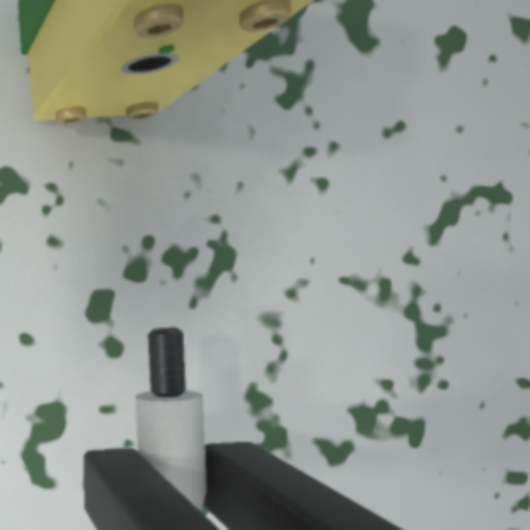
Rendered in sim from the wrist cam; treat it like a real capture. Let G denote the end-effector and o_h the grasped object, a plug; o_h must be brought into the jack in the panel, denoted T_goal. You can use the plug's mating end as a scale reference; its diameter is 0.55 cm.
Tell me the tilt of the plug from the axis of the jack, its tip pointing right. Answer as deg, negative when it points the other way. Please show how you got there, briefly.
Tip at (165, 328)
20 mm back along its center line: (170, 449)
If it were straight, that would be at (170, 449)
The difference has a component of 0.0 px left
At about 6.45 px/mm, that's 0.0 / 6.45 = 0.0 mm
Its back end leans asin(0.0 / 20) = 0° that way
Final answer: 0
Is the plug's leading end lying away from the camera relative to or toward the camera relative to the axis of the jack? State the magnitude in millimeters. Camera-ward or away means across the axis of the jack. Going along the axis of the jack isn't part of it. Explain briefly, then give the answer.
Tip at (165, 328), jack at (149, 64)
Gap along the axis ≈ 38.5 mm
Pushed straight in, it lands at (153, 81)
Its miss has a component of 18.4 px away from the camera
Scale that way ≈ 2.07 px/mm
Offset = 18.4 / 2.07 = 8.9 mm
Final answer: away, 8.9 mm
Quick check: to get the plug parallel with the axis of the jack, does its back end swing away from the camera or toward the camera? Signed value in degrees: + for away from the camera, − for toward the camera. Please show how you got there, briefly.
If it were straight, the plug would be seen about 94° from end-on
It's seen about 94° from end-on
Its back end leans 94 - 94 = 0°
Final answer: 0
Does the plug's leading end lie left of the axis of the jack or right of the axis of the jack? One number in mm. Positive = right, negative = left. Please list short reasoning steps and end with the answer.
Tip at (165, 328), jack at (149, 64)
Gap along the axis ≈ 38.5 mm
Pushed straight in, it lands at (153, 81)
Its miss has a component of 3.7 px right
Scale that way ≈ 7.2 px/mm
Offset = 3.7 / 7.2 = 0.5 mm
Final answer: +0.5
